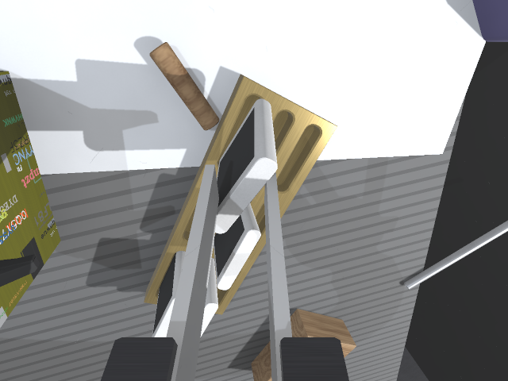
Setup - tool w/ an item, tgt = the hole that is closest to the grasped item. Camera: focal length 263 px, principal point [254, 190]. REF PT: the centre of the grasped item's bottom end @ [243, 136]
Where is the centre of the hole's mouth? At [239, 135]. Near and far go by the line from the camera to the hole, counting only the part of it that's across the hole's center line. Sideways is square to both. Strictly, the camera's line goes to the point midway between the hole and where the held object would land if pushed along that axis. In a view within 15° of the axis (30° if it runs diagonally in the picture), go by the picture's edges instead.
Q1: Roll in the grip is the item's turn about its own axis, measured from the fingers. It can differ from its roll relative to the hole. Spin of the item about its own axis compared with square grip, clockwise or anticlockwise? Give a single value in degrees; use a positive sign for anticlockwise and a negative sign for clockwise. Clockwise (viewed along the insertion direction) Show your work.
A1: Across its leading end, its midline runs from [236, 132] to [250, 139]
Square in the fingers, that would run from [235, 136] to [251, 136]
So it's rolled about 31° clockwise
Answer: -31
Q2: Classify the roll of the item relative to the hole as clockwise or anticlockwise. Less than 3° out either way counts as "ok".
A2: ok
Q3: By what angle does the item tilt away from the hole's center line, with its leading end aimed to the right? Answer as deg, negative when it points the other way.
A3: 16
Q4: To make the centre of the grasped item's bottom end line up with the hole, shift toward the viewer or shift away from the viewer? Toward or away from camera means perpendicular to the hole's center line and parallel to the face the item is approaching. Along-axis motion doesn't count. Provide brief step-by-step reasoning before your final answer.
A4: Leading end at [243, 136], hole at [239, 135]
Gap along the axis ≈ 15.8 mm
Pushed straight in, it lands at [239, 129]
Its miss has a component of 5.6 px toward the viewer
Scale that way ≈ 1.43 px/mm
Offset = 5.6 / 1.43 = 3.9 mm
Answer: away
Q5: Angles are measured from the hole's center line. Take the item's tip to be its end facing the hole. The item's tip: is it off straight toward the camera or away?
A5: Toward, by 8°.
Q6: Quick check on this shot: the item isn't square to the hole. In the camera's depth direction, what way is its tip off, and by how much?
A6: Toward the camera, 8°
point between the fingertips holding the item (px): [241, 183]
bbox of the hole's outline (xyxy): [215, 92, 266, 173]
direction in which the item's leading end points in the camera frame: [0.00, -0.67, 0.74]
